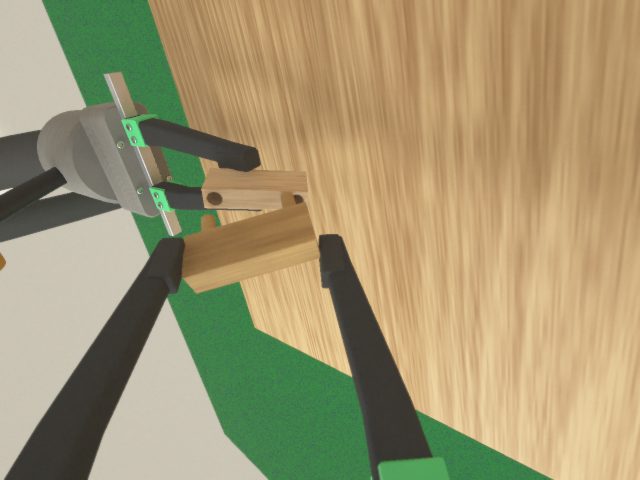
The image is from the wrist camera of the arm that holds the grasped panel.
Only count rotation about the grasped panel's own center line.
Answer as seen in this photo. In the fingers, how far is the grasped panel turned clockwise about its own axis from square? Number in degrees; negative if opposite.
-13

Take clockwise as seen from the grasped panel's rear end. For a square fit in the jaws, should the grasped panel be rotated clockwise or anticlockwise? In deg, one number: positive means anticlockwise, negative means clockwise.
-13
